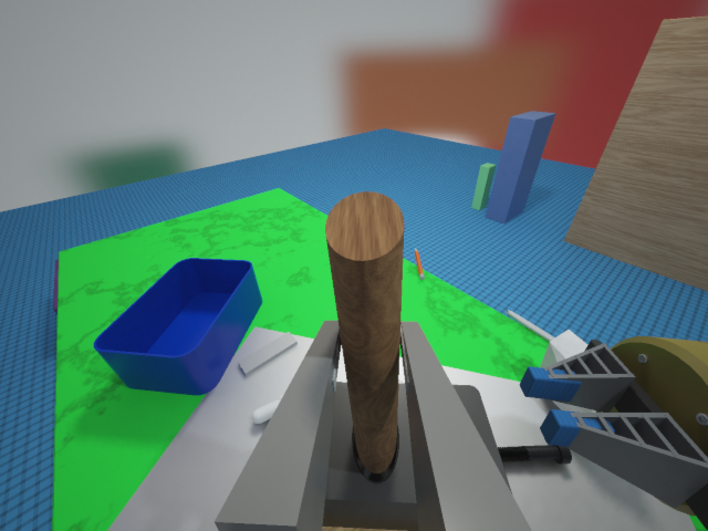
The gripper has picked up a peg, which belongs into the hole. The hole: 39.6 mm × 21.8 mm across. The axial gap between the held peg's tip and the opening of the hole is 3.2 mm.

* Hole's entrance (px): (375, 434)
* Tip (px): (375, 428)
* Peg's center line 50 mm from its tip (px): (372, 368)
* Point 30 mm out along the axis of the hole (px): (376, 402)
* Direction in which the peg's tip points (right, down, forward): [0.07, 0.82, 0.57]
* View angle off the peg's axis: 25 deg
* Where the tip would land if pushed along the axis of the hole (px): (375, 431)
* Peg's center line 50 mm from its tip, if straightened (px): (377, 368)

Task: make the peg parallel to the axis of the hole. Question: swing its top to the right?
Yes

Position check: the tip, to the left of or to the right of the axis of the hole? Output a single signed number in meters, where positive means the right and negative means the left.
0.000

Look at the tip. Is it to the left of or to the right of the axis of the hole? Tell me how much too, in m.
0.000 m

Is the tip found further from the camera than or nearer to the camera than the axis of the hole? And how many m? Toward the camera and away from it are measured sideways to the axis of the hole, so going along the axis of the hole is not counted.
Further, 0.001 m

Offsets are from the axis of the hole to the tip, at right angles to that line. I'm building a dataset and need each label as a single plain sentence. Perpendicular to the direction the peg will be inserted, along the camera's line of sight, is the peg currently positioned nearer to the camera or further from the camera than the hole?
It is positioned further from the camera.

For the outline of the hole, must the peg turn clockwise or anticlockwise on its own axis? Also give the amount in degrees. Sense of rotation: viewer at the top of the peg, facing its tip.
0 deg
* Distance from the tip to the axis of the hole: 0.001 m
